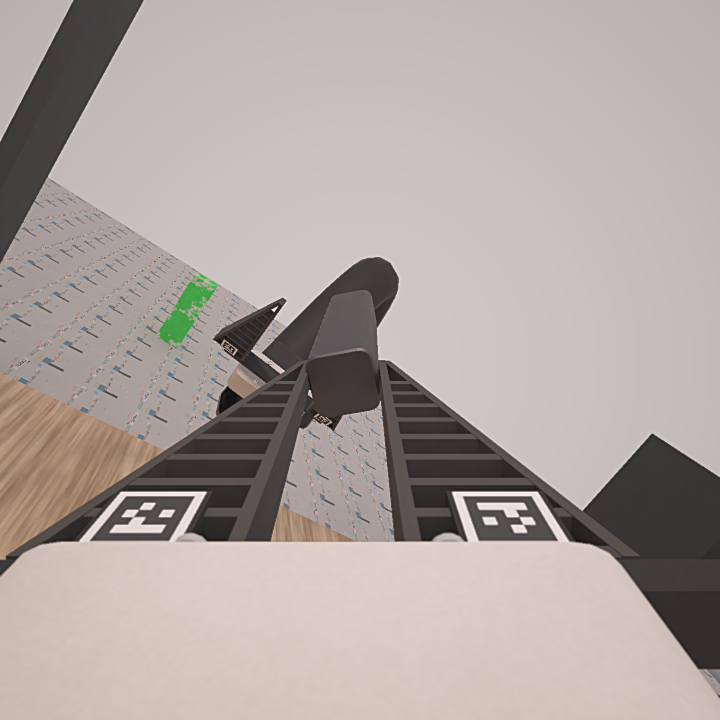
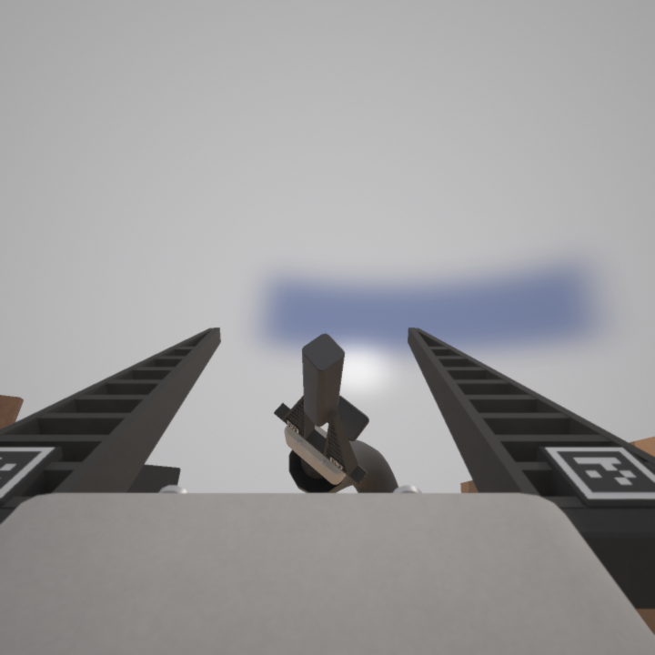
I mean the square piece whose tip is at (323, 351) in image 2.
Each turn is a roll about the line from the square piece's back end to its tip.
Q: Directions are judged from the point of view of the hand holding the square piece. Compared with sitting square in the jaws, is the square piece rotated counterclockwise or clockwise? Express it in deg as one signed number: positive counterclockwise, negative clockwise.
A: 11
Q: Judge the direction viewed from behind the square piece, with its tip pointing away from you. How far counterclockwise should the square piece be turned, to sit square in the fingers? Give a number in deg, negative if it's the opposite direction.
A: -11
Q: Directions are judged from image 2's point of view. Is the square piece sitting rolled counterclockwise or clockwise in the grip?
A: clockwise
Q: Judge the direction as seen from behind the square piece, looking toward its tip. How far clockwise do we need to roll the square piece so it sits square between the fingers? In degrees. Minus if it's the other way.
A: 11
